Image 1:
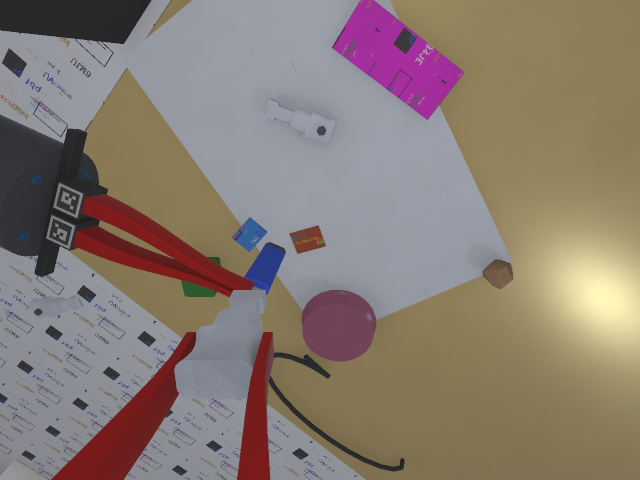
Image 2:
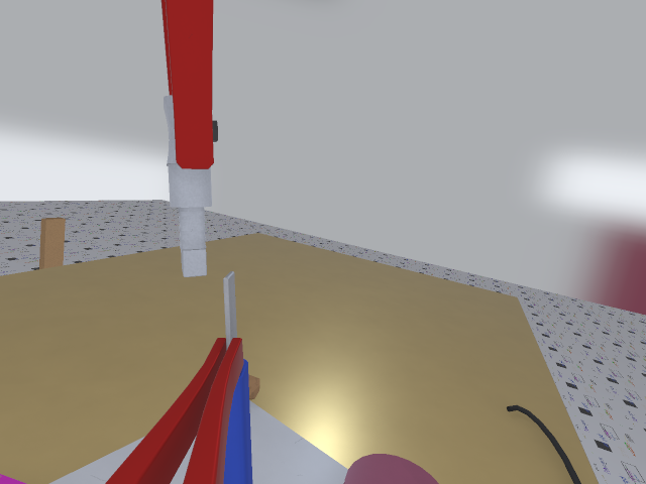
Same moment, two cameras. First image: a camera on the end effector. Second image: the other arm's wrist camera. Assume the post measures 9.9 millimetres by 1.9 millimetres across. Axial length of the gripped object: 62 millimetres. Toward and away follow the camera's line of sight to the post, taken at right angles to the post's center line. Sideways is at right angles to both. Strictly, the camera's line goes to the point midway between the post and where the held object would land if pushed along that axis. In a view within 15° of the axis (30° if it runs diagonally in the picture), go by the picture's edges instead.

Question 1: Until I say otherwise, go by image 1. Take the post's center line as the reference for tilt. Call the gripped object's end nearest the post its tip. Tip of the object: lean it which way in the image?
Right
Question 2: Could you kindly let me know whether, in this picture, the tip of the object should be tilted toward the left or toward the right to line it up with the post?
The tip should be tilted toward the right.
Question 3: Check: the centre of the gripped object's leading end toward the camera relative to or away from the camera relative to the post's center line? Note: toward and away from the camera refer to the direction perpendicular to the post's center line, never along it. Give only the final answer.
Toward
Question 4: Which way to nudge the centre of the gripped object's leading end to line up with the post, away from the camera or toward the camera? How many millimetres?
Away, 13.8 mm
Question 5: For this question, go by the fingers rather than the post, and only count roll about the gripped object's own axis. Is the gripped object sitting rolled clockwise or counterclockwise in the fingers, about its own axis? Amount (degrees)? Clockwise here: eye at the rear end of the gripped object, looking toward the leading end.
0°
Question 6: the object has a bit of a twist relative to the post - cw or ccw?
ccw
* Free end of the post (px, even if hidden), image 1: [238, 318]
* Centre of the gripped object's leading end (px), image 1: [250, 297]
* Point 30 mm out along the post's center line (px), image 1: [219, 352]
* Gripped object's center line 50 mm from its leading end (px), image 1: [223, 358]
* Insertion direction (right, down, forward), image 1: [0.04, -0.26, 0.97]
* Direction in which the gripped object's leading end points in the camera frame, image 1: [0.00, -0.28, 0.96]
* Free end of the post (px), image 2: [228, 274]
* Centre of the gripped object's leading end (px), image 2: [193, 272]
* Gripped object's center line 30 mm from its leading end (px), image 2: [190, 193]
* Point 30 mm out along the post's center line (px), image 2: [225, 194]
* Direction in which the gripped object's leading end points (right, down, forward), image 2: [0.00, 0.99, 0.13]
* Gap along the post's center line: 0.5 mm
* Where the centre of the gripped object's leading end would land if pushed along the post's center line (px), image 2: [194, 273]
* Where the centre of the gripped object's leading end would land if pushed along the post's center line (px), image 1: [250, 296]
